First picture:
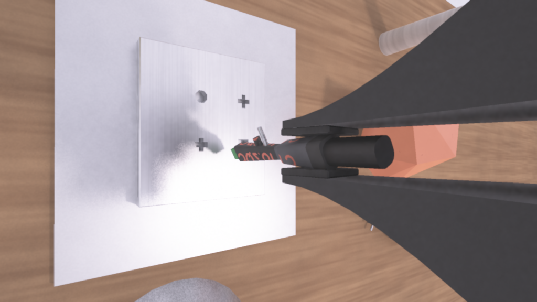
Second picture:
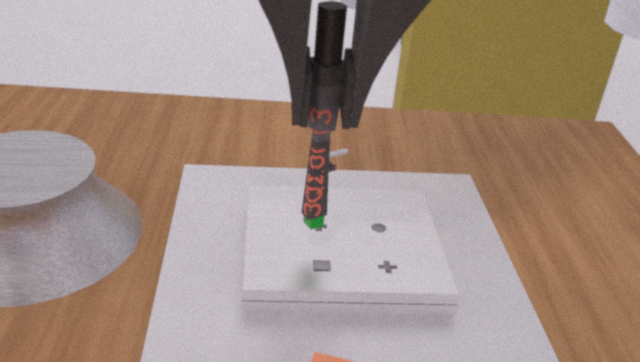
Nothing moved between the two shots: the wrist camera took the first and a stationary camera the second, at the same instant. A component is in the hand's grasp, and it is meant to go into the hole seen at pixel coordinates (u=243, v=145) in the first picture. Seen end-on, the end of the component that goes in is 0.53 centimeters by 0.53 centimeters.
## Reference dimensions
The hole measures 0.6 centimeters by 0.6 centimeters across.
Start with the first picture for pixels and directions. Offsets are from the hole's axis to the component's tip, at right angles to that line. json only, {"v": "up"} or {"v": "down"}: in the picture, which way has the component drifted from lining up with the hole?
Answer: {"v": "down"}

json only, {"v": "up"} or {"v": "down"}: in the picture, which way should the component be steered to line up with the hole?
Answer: {"v": "up"}

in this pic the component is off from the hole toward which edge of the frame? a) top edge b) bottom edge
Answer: b

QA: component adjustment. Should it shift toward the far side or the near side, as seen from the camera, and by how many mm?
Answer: Far side, 9.6 mm

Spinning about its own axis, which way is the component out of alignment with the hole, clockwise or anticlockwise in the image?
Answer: It's out anticlockwise.

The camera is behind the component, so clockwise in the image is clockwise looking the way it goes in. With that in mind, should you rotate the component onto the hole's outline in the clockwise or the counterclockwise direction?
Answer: Rotate it in the clockwise direction.

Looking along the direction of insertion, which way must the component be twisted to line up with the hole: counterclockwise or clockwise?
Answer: clockwise

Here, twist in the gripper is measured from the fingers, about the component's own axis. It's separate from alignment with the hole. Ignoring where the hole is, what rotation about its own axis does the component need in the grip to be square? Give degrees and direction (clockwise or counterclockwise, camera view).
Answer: 27° clockwise

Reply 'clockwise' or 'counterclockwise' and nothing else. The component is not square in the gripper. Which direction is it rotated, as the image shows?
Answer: counterclockwise
